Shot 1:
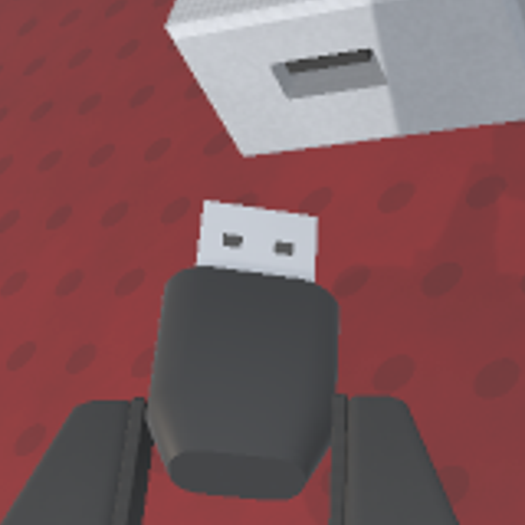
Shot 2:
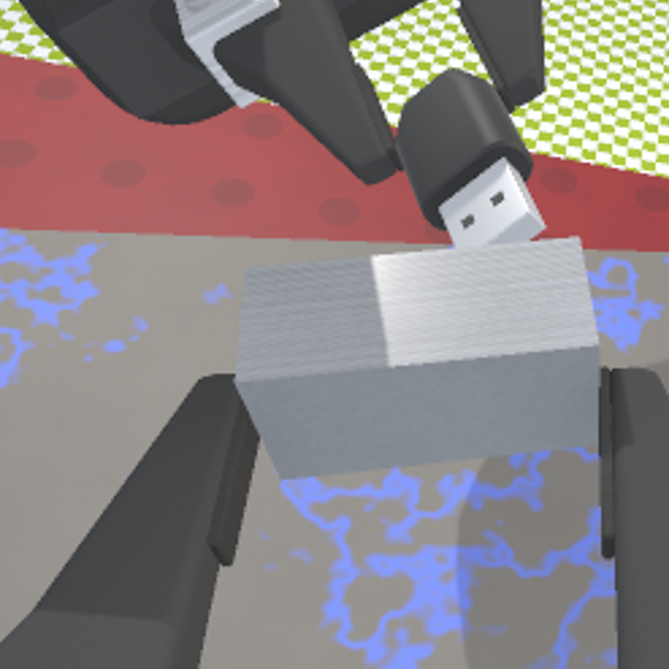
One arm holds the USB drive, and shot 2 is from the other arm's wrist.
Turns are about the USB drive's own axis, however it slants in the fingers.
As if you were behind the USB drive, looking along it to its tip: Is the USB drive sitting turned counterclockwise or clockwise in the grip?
clockwise
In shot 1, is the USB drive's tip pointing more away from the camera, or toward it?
away
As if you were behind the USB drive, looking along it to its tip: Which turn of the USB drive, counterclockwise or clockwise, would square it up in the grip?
counterclockwise
